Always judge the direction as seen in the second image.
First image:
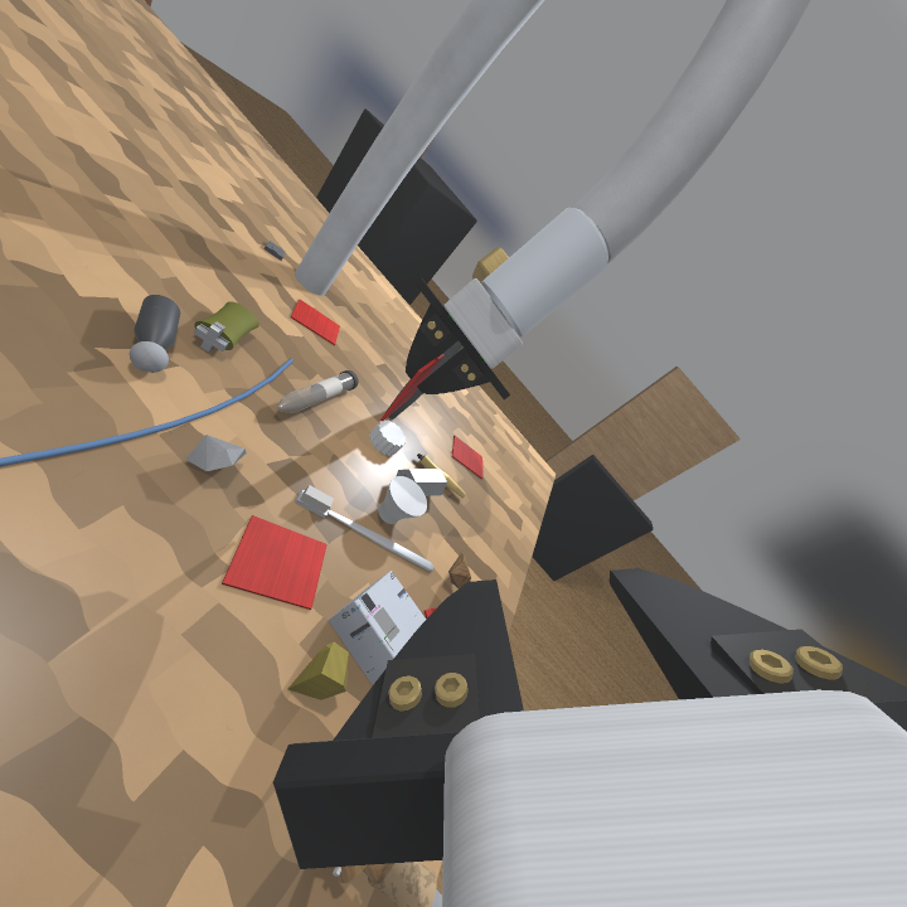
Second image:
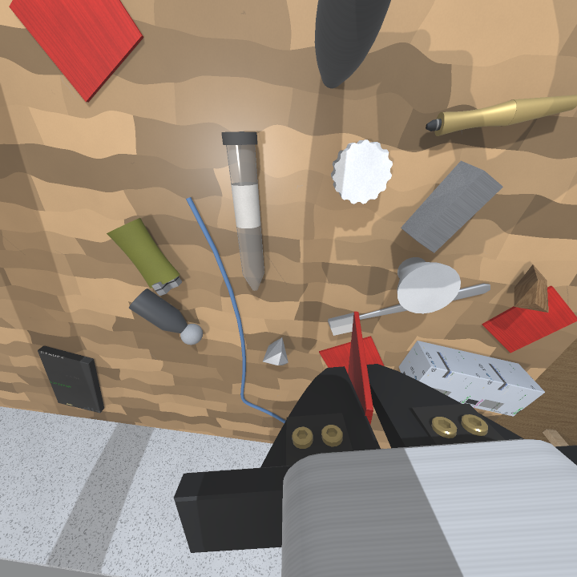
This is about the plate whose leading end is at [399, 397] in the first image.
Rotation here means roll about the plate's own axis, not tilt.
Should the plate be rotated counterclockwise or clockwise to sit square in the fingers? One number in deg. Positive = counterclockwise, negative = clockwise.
+11
